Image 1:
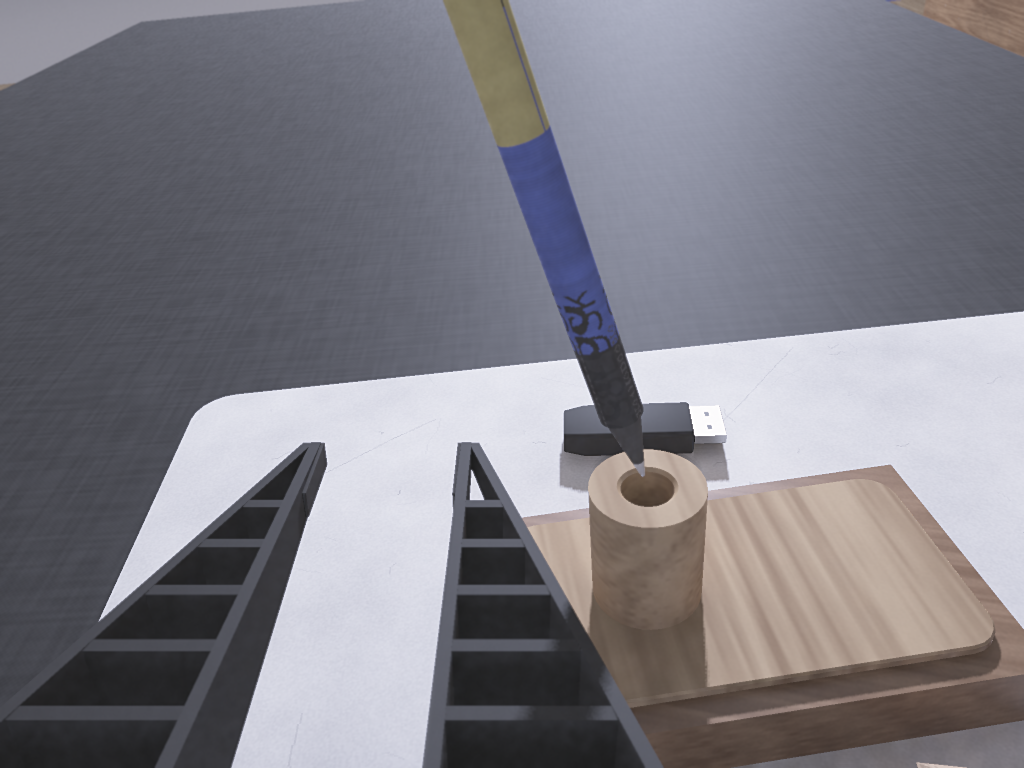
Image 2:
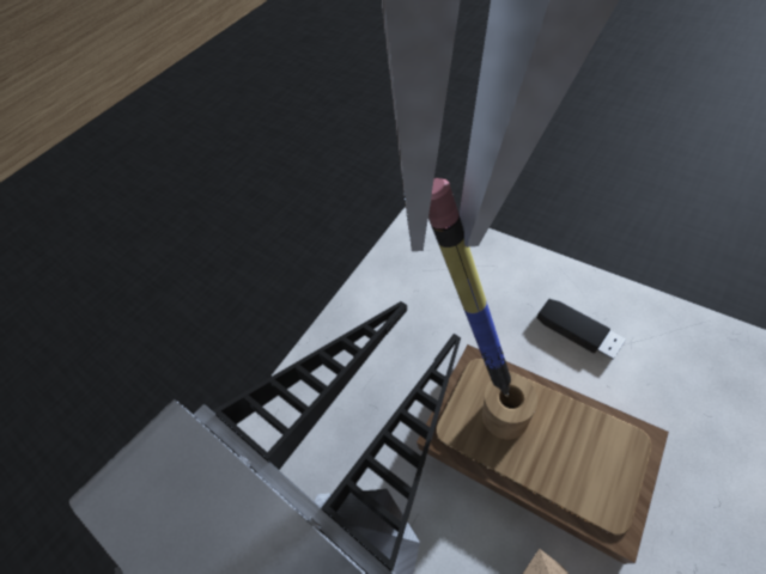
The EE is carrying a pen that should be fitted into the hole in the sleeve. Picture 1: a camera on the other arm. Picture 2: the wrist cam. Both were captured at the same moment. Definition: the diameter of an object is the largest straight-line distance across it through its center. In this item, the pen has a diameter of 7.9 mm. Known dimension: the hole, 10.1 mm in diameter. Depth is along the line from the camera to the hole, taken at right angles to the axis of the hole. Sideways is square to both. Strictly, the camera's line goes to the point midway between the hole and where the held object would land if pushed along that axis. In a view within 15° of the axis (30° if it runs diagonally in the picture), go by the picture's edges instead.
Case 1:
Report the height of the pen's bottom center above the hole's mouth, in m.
0.0046
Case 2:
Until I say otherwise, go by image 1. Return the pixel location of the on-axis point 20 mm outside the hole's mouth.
(648, 399)
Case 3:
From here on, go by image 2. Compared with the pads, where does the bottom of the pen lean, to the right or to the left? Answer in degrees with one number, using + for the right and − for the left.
18
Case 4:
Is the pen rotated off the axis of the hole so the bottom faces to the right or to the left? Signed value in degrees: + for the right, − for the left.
15
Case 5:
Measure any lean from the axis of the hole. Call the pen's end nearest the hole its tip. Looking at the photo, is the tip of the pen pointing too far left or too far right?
It's pointing too far right.
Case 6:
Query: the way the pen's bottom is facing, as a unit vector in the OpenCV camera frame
[0.36, 0.62, 0.70]
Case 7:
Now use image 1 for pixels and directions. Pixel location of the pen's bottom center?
(643, 474)
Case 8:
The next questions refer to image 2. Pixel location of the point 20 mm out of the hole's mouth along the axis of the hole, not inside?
(515, 380)
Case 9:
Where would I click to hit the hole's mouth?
(510, 397)
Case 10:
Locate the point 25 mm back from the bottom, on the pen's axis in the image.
(497, 367)
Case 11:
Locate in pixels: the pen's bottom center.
(507, 396)
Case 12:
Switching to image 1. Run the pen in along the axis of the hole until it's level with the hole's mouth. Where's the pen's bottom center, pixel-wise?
(642, 493)
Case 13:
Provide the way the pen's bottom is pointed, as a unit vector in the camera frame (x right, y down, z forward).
[0.34, 0.77, 0.55]
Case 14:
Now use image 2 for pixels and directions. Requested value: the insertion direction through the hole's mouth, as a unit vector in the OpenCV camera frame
[0.14, 0.55, 0.82]
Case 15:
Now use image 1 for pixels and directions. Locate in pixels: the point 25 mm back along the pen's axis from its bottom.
(605, 368)
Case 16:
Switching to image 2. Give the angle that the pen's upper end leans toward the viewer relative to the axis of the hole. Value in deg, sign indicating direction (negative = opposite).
-2
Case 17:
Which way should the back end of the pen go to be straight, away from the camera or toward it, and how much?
Toward the camera, 2 degrees.
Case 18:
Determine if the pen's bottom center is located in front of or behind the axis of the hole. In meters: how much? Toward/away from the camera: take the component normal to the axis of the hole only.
0.0017 m in front
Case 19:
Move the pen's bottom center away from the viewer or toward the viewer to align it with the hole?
away
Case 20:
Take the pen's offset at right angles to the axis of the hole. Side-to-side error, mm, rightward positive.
-1.6 mm
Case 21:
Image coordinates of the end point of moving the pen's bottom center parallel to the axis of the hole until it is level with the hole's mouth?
(506, 399)
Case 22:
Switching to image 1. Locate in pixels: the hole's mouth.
(647, 486)
